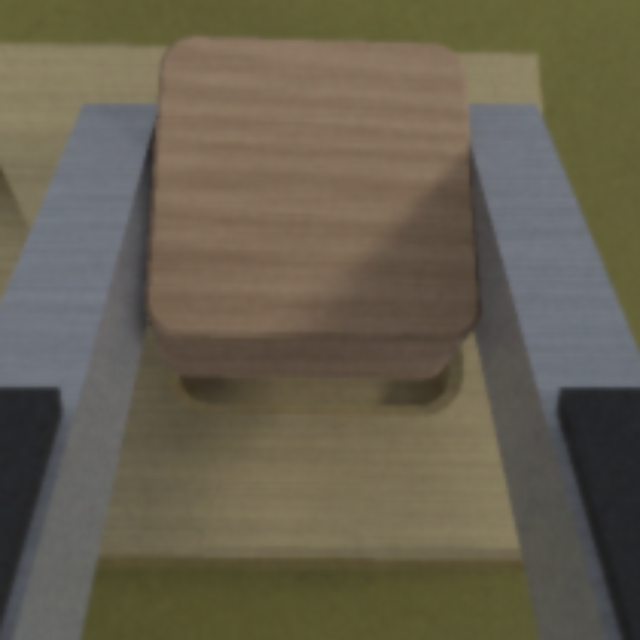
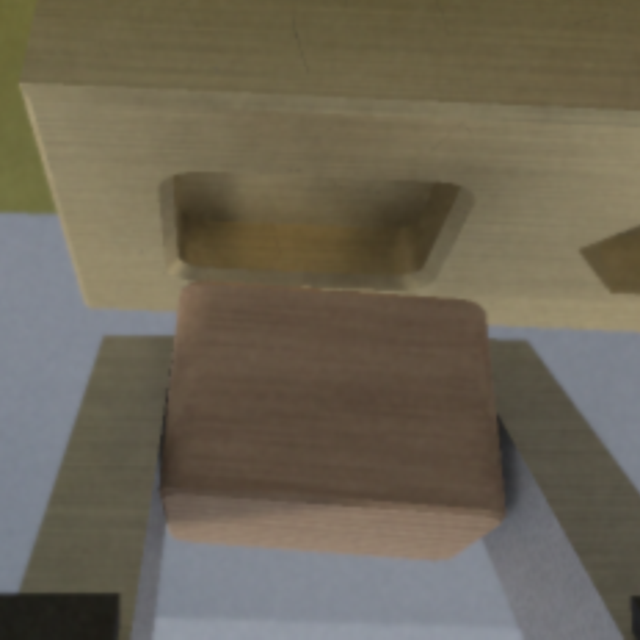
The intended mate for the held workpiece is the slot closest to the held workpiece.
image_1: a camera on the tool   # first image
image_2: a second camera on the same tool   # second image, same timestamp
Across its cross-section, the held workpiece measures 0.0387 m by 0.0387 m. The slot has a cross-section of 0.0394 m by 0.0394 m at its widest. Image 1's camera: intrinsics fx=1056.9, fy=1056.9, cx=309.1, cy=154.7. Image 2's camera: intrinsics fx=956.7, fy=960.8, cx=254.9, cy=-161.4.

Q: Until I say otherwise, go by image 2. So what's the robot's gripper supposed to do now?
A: Move the held workpiece 1.9 mm to the left. Then slide it straight in.
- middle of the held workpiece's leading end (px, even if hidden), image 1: [304, 239]
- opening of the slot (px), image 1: [315, 269]
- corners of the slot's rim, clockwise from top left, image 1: [190, 147], [440, 151], [452, 403], [175, 400]
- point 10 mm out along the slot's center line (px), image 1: [317, 247]
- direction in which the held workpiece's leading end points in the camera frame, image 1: [-0.06, 0.40, 0.91]
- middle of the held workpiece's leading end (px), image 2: [322, 335]
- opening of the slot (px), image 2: [308, 237]
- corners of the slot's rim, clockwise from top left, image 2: [170, 175], [468, 188], [420, 288], [177, 277]
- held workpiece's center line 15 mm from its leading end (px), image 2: [321, 463]
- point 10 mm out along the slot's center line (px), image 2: [308, 310]
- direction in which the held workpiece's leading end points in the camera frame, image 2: [0.06, -0.73, 0.68]
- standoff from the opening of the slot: 13.0 mm
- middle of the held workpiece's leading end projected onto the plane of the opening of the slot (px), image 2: [320, 238]
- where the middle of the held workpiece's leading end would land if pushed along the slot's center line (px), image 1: [302, 268]

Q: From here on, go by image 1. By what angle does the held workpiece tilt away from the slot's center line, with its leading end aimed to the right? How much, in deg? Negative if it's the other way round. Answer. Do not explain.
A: -1.6

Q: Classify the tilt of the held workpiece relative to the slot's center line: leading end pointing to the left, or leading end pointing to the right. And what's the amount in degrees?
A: 1.6 degrees left
